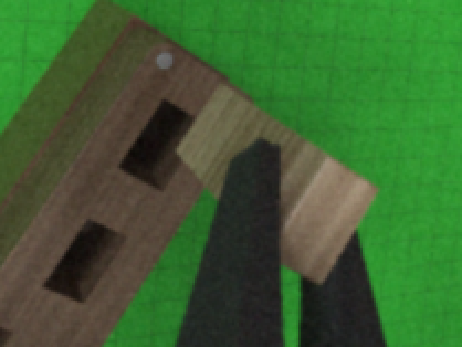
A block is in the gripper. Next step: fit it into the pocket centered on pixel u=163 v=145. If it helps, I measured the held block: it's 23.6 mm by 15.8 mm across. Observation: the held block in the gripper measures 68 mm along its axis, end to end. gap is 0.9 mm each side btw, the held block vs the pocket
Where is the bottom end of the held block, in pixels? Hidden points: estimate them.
(218, 128)

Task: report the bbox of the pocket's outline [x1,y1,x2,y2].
[116, 98, 207, 192]

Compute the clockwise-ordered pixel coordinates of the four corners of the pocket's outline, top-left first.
(163, 98), (207, 124), (162, 192), (116, 167)

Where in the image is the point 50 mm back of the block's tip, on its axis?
(289, 190)

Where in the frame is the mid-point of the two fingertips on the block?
(290, 171)

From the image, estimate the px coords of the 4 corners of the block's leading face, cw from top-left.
(220, 84), (257, 108), (216, 172), (177, 149)

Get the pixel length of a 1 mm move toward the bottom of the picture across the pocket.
3.0

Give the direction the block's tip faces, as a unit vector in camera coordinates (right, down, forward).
[-0.43, -0.13, 0.89]

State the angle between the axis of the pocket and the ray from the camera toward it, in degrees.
23.6°

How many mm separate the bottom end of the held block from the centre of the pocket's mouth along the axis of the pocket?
17 mm

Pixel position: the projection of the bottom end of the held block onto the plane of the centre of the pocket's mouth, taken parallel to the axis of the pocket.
(201, 114)

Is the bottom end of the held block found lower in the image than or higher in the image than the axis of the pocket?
Higher

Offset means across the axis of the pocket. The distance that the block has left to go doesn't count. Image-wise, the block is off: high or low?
High

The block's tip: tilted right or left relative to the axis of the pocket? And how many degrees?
Right, 0.1°

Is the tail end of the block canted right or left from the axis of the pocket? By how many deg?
Left, 0.1°

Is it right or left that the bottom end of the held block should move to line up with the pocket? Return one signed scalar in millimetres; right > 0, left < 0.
-13
